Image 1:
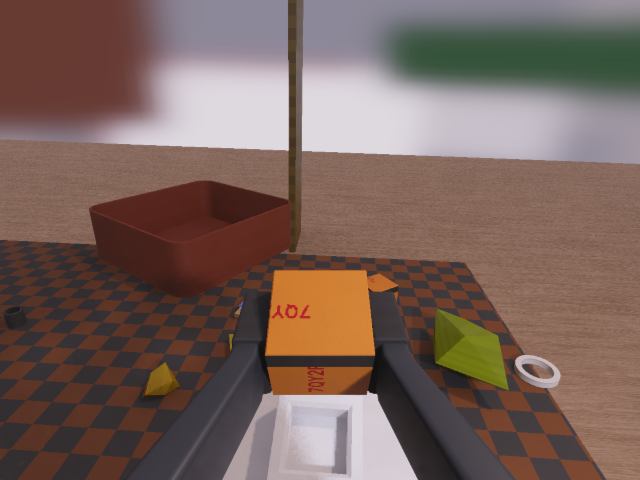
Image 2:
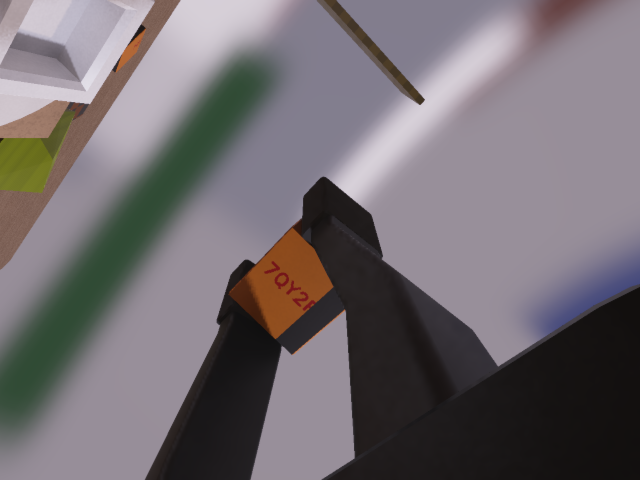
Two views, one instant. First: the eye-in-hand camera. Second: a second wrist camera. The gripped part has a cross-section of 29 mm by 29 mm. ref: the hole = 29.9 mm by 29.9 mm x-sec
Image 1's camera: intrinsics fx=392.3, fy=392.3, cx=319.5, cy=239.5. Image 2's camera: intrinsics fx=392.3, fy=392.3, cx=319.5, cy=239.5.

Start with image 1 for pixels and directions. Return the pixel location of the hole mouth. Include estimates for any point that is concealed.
(317,436)
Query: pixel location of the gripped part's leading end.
(320,352)
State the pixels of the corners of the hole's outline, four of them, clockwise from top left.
(291,404), (348,408), (346,473), (283,468)
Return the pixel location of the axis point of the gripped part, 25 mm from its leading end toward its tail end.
(320,310)
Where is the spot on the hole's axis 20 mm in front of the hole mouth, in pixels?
(317,422)
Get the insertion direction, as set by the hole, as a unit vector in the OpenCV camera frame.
[0.00, 0.70, 0.72]
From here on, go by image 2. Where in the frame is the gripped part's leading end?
(275,245)
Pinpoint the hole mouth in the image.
(72,40)
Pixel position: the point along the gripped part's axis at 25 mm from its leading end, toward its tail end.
(333,301)
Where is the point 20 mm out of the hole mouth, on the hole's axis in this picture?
(121,88)
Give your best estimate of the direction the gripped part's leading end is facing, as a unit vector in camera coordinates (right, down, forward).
[-0.71, -0.70, -0.04]
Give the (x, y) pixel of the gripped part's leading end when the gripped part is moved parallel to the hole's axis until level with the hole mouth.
(68,43)
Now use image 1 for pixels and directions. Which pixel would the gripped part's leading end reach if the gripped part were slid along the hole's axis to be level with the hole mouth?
(319,438)
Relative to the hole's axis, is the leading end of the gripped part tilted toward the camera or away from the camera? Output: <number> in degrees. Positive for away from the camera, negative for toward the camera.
0
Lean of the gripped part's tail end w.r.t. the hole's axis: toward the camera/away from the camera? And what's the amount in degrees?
0°
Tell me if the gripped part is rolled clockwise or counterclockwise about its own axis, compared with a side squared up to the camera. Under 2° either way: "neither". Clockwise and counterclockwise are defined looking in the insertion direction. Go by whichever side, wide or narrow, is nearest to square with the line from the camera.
neither
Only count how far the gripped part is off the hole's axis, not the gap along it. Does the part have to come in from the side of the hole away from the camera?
No
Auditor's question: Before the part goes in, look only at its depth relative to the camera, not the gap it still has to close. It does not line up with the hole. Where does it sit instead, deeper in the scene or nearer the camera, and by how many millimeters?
Nearer the camera, 0.8 mm
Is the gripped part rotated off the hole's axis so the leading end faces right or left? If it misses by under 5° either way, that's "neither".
neither
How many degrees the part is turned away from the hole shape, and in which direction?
4° counterclockwise
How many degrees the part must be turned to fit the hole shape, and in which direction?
4° clockwise
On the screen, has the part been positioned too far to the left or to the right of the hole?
It has been positioned too far to the right.
